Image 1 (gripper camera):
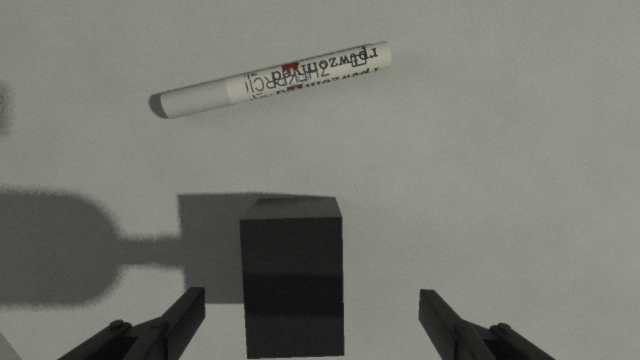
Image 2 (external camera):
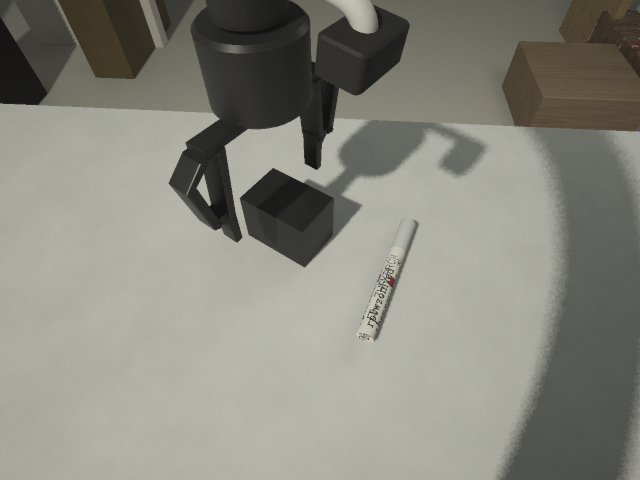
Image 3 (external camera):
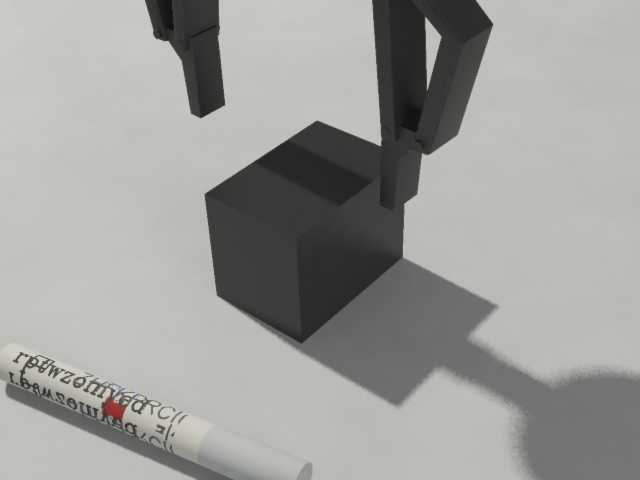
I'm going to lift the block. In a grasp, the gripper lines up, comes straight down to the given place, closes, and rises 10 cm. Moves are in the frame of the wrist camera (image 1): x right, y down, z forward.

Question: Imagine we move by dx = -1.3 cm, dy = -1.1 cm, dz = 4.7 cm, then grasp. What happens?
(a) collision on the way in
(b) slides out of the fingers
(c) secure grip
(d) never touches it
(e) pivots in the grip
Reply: c

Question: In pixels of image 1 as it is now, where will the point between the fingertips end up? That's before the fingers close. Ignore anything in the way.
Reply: (294, 258)

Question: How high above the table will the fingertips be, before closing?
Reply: 1.6 cm
